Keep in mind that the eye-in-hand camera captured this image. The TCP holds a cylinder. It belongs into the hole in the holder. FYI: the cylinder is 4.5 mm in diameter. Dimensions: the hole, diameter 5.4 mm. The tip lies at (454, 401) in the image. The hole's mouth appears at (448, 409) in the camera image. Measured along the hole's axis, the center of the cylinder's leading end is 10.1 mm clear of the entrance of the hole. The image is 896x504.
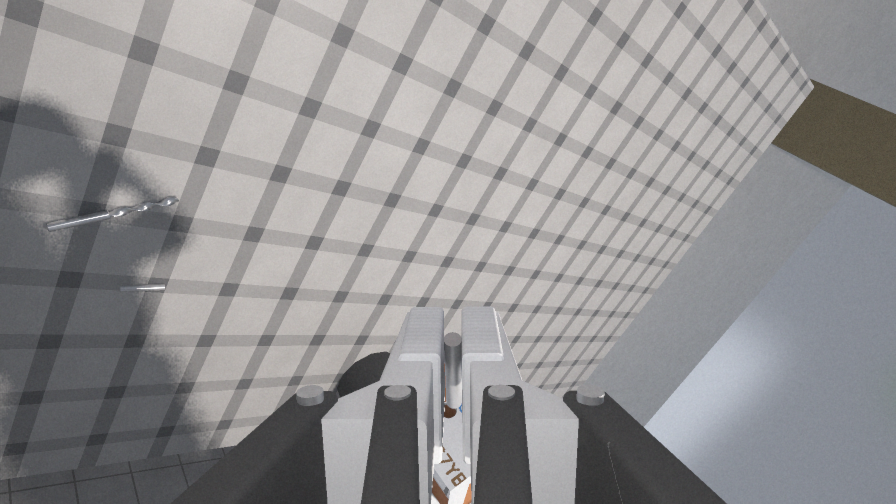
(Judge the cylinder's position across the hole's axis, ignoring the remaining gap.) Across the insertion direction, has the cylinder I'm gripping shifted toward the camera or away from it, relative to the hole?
It has shifted toward the camera.
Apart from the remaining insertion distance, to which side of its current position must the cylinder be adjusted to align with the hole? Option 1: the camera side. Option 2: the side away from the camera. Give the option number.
2
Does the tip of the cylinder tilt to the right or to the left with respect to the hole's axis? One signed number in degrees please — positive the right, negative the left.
6
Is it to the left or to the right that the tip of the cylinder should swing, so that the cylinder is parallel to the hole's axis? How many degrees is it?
Left, 6°
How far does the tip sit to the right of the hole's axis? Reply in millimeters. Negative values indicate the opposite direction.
1.3
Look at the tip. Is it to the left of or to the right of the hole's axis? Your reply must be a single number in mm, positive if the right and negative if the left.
1.3
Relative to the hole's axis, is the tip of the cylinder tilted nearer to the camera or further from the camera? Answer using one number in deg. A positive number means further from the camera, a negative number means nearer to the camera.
-5
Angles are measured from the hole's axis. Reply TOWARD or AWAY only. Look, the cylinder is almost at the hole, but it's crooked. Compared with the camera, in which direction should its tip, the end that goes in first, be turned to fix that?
AWAY
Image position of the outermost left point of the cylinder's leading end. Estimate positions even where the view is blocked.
(446, 400)
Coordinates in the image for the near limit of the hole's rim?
(446, 418)
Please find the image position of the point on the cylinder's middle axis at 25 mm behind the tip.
(452, 349)
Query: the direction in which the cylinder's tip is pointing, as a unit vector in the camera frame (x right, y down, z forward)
[0.02, 0.72, 0.69]
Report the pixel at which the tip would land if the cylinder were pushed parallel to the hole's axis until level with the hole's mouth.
(451, 415)
